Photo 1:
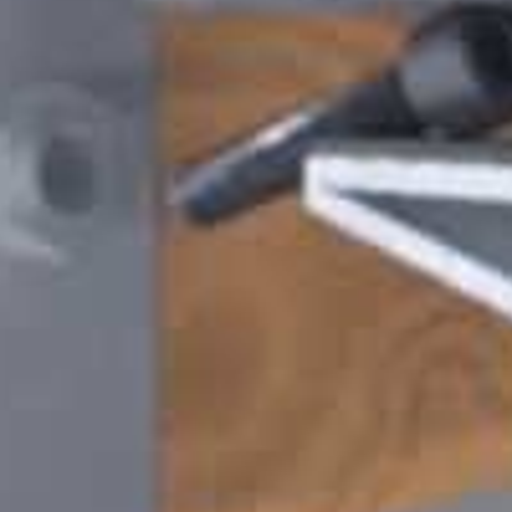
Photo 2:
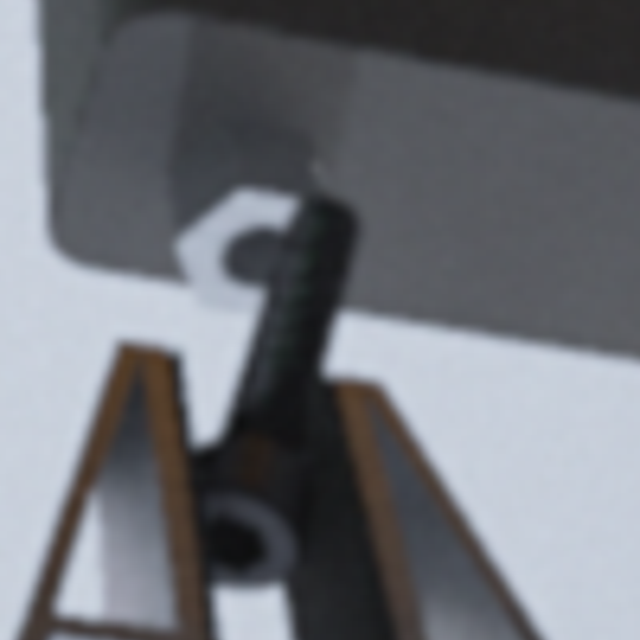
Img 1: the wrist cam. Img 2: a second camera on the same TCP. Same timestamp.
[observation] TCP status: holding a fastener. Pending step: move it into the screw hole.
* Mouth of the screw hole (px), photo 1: [74, 172]
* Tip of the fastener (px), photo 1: [197, 195]
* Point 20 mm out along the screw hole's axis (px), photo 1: [221, 184]
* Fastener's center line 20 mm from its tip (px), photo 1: [345, 127]
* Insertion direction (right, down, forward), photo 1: [-0.70, 0.03, 0.72]
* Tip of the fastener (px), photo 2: [325, 224]
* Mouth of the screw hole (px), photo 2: [260, 257]
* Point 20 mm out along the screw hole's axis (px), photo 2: [290, 424]
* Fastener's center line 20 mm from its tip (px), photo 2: [280, 377]
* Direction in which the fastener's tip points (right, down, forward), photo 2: [0.27, -0.54, 0.80]
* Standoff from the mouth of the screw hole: 5.4 mm
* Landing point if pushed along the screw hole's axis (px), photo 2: [316, 182]
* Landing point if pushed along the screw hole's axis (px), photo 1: [159, 192]
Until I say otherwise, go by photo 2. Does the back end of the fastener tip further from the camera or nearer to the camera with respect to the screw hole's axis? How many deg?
8 deg nearer
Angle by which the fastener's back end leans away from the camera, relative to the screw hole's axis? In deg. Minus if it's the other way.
-8
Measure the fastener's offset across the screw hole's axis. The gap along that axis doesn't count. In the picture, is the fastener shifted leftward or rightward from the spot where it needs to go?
It's shifted rightward.
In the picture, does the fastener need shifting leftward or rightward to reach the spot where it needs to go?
It needs shifting leftward.
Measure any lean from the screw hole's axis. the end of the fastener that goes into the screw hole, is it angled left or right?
right
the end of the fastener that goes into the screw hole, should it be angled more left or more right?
left
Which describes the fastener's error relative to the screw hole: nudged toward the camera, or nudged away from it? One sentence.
It's nudged toward the camera.
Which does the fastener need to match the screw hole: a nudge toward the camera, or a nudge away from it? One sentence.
It needs a nudge away from the camera.
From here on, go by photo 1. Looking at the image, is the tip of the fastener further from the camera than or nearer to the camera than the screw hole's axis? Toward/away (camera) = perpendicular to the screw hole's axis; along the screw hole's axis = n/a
Further
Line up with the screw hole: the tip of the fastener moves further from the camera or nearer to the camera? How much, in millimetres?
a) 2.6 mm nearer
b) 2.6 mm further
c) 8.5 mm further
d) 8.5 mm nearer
d
